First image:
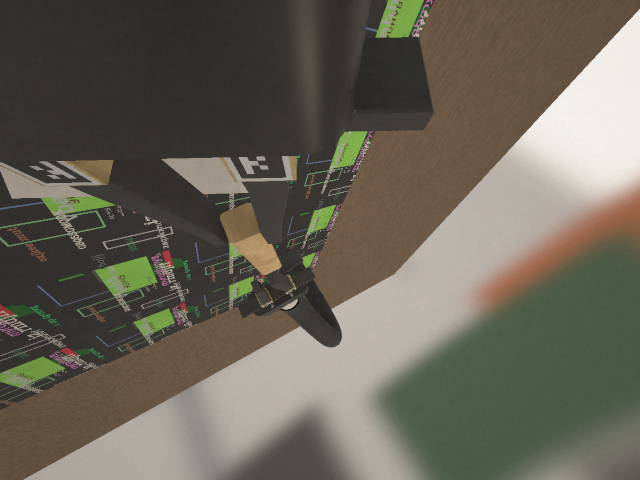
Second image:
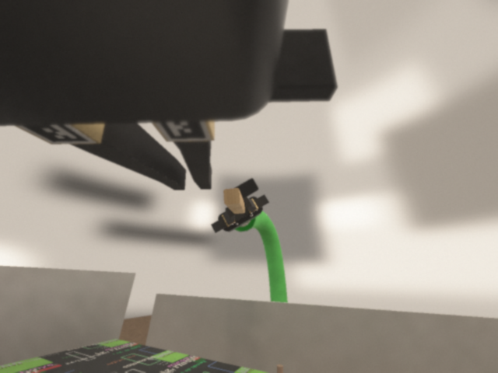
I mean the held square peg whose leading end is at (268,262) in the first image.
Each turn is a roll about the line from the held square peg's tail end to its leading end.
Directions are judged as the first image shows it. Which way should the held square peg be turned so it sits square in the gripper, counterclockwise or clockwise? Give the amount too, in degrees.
Clockwise, 25 degrees

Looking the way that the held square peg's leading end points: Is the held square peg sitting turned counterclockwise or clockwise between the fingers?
Counterclockwise
